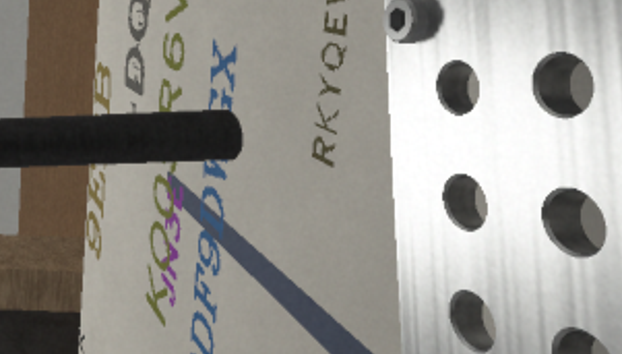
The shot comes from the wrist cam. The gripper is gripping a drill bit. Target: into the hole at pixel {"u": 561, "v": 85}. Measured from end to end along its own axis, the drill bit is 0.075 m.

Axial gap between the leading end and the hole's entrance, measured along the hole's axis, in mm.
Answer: 31.9 mm
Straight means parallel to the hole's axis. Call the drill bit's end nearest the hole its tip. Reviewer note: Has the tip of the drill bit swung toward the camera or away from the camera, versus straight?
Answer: The tip has swung 4° toward the camera.
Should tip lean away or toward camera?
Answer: away
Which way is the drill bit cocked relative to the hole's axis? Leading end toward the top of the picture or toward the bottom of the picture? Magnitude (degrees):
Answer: Up, 4 degrees
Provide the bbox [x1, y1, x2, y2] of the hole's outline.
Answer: [534, 55, 590, 115]
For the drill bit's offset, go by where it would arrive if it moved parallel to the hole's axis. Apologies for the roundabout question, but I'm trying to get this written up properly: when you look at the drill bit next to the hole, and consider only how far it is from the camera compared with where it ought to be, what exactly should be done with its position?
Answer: Move it closer to the camera
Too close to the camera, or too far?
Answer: Too far.
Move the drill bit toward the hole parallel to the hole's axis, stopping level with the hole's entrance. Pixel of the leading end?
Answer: [500, 143]
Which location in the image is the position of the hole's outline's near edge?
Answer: [590, 84]
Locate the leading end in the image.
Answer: [234, 134]
